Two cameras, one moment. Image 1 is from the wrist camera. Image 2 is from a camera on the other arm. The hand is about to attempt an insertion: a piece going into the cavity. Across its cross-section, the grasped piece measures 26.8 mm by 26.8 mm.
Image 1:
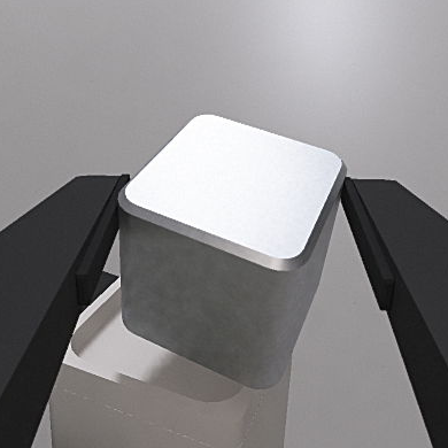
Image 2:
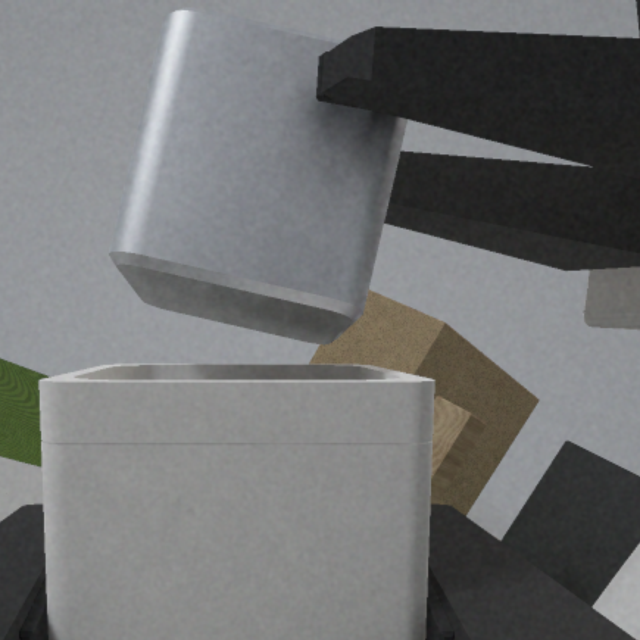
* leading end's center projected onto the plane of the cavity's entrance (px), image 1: (223, 331)
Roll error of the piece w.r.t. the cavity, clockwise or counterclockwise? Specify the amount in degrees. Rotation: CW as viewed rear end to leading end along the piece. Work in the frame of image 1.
clockwise, 1 degree
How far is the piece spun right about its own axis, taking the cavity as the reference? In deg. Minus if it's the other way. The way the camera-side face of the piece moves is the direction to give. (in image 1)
-1
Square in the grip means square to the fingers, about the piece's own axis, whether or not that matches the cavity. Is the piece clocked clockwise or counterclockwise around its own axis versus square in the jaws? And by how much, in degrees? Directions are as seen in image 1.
clockwise, 23 degrees
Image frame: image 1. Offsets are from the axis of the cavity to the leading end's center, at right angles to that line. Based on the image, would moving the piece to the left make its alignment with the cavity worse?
No
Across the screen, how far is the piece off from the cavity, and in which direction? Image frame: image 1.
7.2 mm to the right
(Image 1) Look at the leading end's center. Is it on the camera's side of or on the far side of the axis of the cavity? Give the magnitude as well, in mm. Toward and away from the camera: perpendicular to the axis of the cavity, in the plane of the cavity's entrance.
camera's side, 2.8 mm
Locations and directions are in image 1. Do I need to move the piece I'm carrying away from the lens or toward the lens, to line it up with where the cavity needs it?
I need to move it away from the lens.
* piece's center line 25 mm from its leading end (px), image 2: (283, 100)
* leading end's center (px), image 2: (234, 309)
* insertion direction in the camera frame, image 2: [0.00, 0.99, 0.13]
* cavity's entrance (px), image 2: (236, 371)
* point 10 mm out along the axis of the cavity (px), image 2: (236, 275)
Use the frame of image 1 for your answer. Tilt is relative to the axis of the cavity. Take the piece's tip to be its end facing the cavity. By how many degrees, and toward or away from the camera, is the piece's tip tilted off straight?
15 degrees, away from the camera.
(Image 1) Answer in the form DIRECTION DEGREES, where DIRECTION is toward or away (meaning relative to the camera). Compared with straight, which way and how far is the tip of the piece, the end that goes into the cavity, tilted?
away 15
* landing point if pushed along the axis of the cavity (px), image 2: (234, 367)
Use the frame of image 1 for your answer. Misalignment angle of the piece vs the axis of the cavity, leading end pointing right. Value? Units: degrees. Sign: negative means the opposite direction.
-2
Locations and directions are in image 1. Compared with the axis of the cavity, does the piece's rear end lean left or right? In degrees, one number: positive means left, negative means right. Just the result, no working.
-2
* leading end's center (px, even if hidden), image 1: (225, 298)
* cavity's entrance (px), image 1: (182, 320)
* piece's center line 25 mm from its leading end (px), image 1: (239, 182)
